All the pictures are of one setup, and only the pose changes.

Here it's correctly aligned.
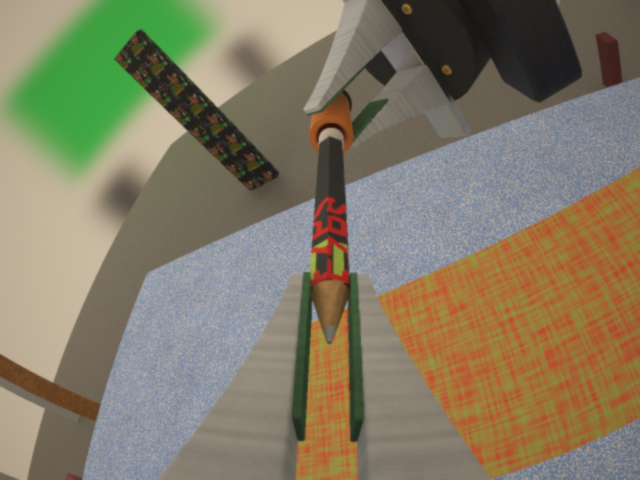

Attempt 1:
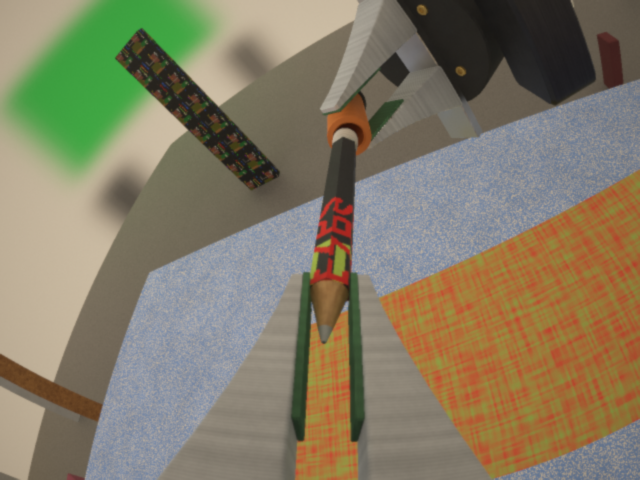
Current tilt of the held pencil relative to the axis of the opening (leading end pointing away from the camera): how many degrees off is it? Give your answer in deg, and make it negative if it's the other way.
1
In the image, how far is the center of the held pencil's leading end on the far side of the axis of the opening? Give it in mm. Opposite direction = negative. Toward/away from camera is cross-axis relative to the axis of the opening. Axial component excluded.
0.2
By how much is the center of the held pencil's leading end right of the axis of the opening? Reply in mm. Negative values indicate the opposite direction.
-1.5
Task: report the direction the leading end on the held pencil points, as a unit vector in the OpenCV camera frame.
[0.10, -0.65, 0.75]

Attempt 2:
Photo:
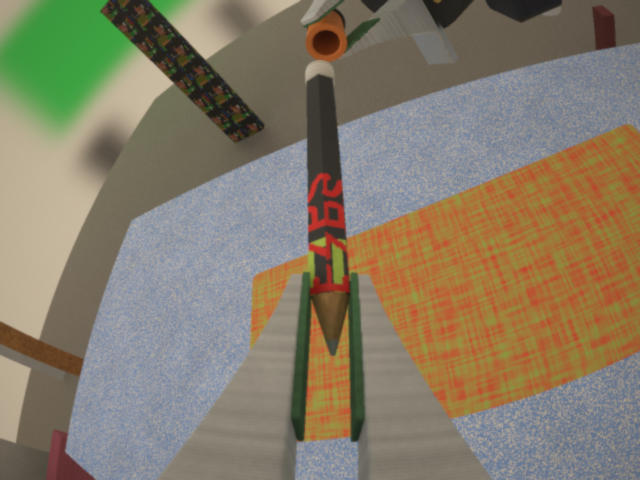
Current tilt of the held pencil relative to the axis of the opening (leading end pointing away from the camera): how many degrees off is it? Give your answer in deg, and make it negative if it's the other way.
-15
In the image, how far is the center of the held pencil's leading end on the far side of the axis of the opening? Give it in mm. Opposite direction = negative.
0.9
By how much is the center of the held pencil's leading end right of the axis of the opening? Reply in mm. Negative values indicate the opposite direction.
-2.3
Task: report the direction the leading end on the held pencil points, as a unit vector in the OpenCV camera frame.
[-0.03, -0.89, 0.46]

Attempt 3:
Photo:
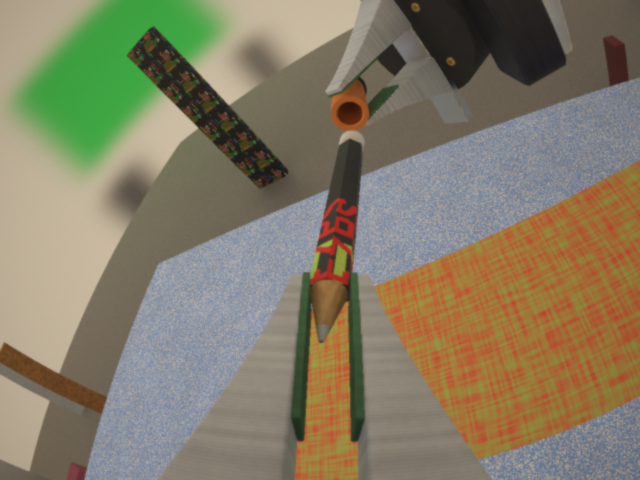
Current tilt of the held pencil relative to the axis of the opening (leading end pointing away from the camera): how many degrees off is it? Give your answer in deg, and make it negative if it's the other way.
1
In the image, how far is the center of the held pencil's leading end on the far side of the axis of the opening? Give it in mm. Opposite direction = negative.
1.6
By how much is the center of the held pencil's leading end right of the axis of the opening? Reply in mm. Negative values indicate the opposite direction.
0.3
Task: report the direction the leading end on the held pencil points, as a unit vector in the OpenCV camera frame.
[0.14, -0.64, 0.76]

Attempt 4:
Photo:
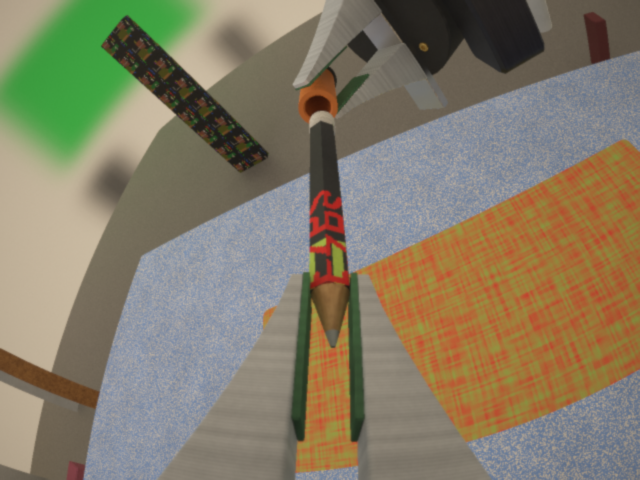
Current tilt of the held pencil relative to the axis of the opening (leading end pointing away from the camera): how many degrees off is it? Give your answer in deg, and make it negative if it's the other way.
-2
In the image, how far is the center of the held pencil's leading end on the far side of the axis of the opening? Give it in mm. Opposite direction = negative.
-3.3
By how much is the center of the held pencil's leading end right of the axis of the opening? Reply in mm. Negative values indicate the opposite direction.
1.4
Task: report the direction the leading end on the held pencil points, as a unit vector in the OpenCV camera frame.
[-0.02, -0.72, 0.69]

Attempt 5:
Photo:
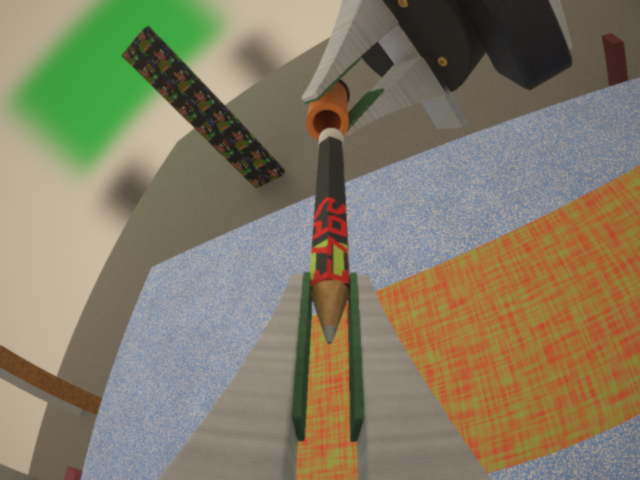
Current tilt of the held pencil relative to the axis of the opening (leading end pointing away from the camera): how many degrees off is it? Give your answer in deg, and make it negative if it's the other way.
0
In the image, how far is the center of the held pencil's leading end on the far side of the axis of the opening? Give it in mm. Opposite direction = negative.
2.6
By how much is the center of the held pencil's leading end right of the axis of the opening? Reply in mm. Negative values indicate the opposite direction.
1.9
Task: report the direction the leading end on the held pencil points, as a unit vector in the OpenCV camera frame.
[0.03, -0.65, 0.76]

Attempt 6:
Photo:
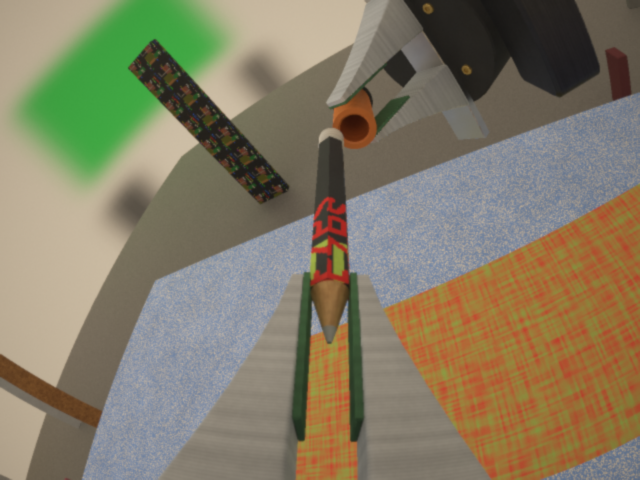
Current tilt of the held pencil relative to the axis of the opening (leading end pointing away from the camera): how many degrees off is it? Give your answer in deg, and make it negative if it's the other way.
-3
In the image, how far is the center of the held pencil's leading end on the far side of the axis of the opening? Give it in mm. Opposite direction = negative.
3.1
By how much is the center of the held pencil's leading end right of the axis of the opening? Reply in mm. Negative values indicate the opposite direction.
-8.5
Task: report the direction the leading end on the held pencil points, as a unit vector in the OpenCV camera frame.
[0.03, -0.65, 0.76]

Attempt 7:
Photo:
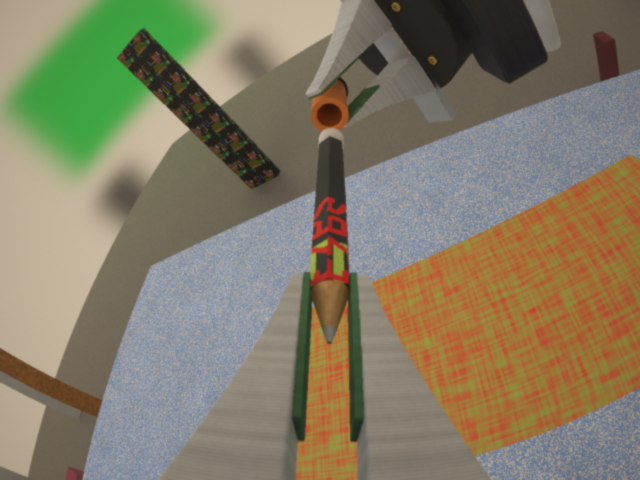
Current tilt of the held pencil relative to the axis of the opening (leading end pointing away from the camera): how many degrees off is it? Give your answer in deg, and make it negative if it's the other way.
0
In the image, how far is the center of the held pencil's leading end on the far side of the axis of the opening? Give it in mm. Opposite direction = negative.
-0.1
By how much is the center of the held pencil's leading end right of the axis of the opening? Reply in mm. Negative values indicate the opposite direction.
0.9
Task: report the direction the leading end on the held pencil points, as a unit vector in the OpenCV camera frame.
[0.03, -0.65, 0.76]
